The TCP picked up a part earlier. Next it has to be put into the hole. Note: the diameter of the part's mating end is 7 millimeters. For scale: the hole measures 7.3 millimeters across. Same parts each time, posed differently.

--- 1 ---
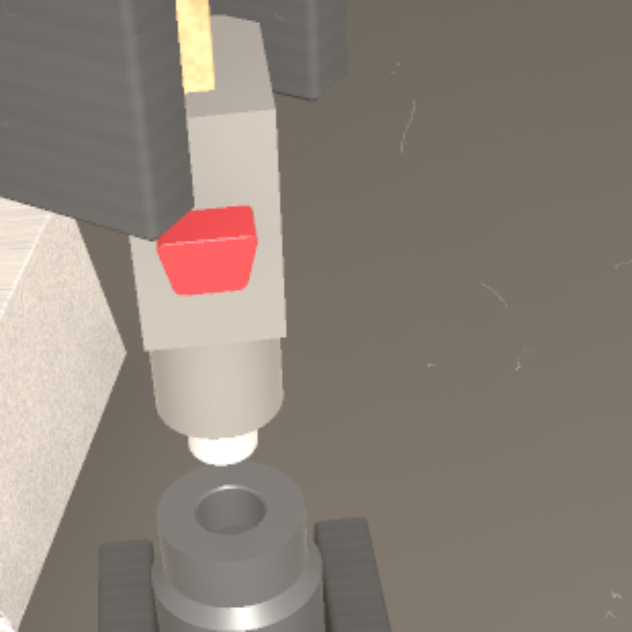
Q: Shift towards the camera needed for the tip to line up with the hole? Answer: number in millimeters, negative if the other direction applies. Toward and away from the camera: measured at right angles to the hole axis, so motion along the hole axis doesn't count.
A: 0.0

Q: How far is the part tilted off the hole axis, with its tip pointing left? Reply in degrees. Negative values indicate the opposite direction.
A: +1

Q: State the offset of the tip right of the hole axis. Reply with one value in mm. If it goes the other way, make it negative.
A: 0.0
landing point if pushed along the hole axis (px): (230, 509)
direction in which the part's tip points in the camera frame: [0.07, 0.71, 0.70]

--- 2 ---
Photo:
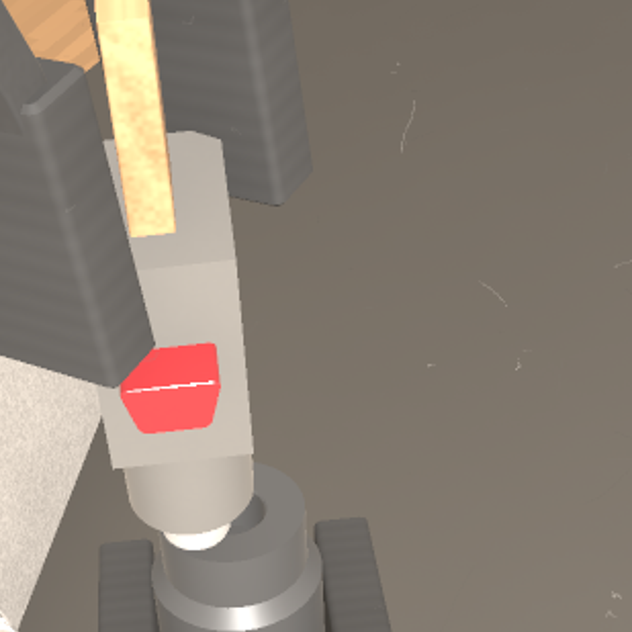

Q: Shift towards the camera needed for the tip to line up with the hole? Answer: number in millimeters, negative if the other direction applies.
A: -4.3

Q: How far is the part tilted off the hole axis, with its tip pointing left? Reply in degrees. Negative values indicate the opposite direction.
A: 0

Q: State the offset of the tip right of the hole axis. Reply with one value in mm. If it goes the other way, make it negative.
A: -3.7
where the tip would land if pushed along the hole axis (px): (198, 542)
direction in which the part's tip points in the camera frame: [0.09, 0.64, 0.77]

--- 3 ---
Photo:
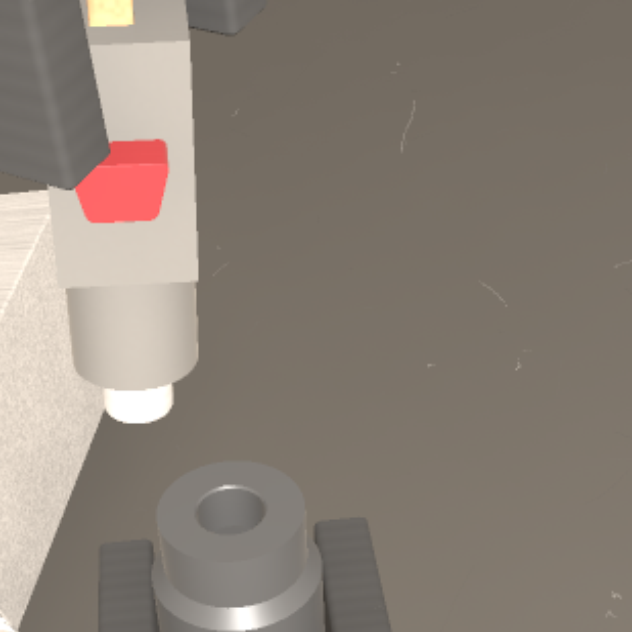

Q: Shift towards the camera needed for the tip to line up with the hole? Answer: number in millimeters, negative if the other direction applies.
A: +4.8

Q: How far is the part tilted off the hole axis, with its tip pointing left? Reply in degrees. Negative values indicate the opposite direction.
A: +4

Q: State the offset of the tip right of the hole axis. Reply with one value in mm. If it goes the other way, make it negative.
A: -8.0
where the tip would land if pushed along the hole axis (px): (151, 489)
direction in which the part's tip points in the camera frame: [0.03, 0.77, 0.64]

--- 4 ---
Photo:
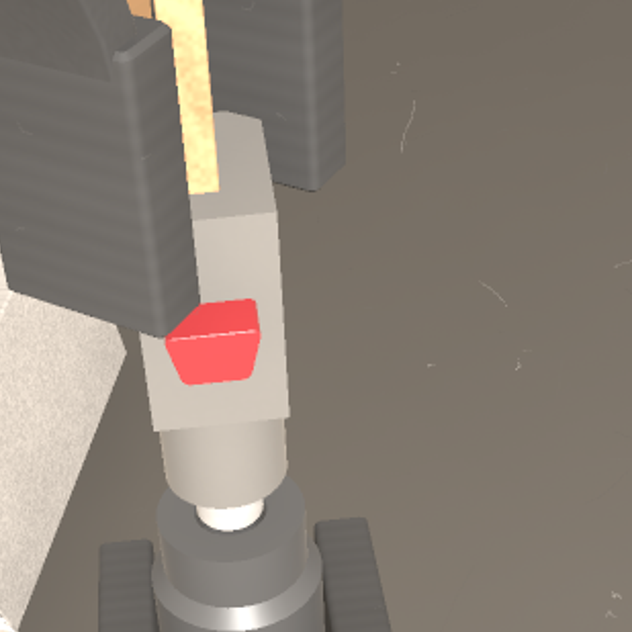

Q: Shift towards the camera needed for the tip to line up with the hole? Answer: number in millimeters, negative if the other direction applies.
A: 0.0

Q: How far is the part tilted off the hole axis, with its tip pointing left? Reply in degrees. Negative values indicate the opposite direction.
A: 0

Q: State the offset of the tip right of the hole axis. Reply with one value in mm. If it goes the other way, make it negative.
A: 0.0
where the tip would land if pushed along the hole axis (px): (230, 509)
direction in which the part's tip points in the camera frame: [0.08, 0.71, 0.70]

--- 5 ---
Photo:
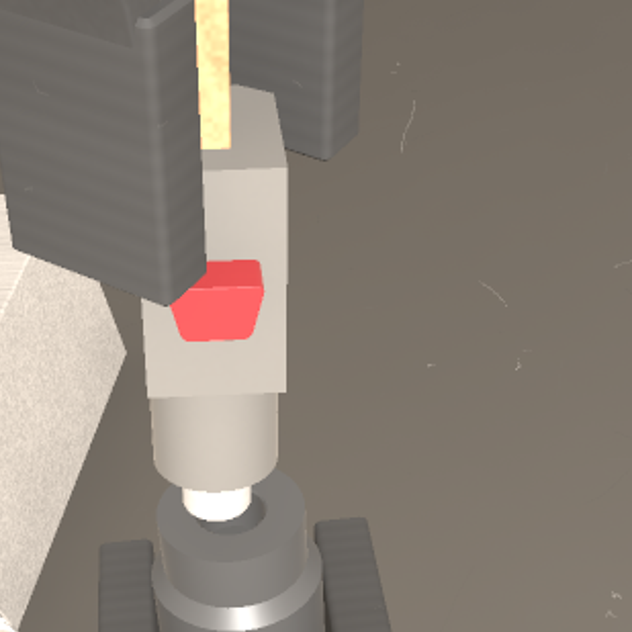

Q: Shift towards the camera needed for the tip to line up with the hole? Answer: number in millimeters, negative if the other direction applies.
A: -1.5

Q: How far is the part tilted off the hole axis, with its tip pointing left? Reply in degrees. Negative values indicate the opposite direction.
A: +4

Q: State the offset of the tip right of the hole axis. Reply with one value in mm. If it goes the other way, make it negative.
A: -1.3
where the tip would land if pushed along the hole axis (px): (219, 520)
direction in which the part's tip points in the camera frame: [0.02, 0.77, 0.64]

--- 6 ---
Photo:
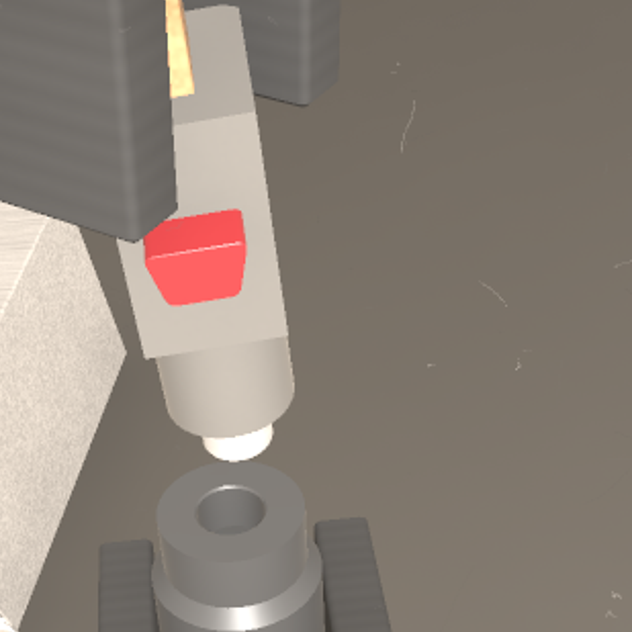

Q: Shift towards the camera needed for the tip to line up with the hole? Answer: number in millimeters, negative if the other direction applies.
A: -1.2

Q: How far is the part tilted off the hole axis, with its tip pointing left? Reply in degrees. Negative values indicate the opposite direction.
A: -4

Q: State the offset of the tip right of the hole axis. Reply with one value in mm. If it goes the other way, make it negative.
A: +1.5
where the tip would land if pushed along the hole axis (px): (245, 515)
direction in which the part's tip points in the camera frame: [0.15, 0.67, 0.73]

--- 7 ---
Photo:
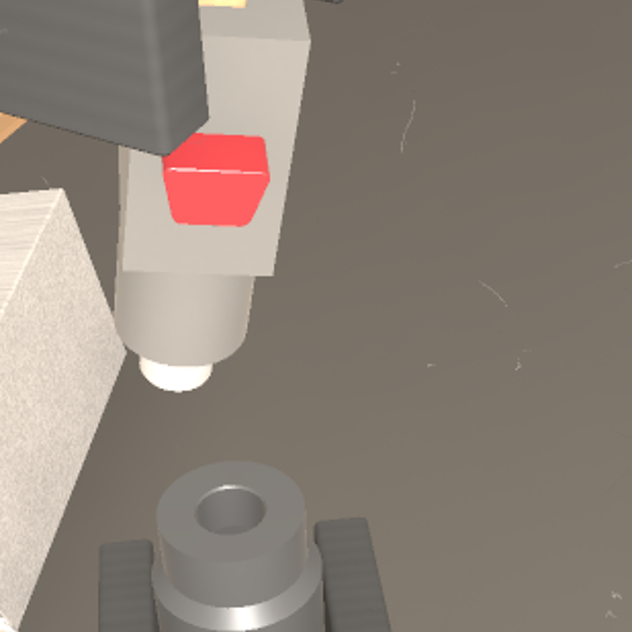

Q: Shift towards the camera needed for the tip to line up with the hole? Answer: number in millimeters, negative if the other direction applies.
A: +0.5

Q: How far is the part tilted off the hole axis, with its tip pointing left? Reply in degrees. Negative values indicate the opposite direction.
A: +10

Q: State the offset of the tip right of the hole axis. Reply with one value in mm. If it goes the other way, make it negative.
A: -3.9
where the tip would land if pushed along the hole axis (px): (193, 510)
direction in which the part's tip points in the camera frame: [-0.10, 0.64, 0.76]
